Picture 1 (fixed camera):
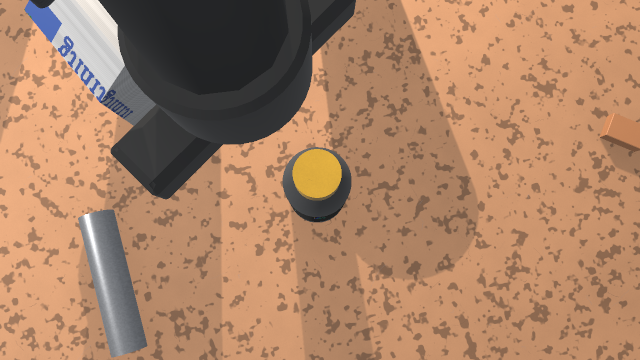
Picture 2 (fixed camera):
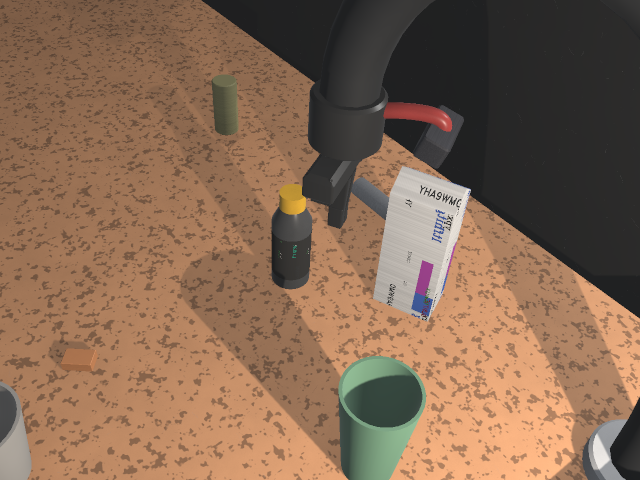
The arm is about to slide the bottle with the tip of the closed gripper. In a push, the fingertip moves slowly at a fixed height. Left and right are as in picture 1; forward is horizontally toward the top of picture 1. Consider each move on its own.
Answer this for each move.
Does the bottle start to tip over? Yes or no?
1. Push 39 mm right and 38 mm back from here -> Yes
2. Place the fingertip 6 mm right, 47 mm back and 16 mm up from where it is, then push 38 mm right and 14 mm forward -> Yes
